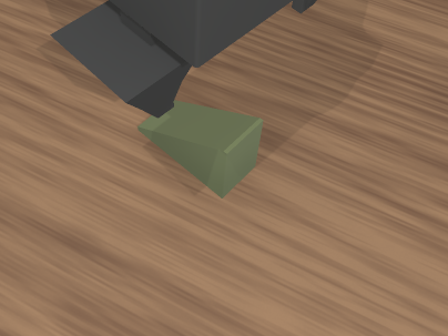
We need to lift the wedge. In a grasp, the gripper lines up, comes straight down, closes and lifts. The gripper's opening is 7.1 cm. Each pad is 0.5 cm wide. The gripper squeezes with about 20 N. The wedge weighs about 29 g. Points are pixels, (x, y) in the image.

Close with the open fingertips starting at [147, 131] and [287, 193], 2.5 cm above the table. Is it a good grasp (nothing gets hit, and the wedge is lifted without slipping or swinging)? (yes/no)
no
